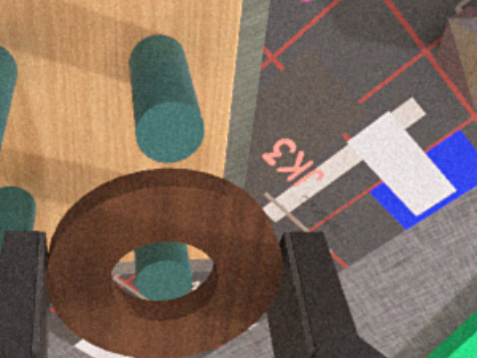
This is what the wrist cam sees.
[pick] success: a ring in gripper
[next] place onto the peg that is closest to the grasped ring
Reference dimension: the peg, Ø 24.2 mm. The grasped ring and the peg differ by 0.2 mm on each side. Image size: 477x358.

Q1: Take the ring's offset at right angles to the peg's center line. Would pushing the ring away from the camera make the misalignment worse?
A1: No
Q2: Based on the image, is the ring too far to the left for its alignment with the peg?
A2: Yes
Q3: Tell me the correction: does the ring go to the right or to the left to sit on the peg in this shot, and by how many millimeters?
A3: To the right, 7.9 millimeters
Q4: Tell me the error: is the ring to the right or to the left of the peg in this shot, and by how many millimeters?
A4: To the left, 7.9 millimeters
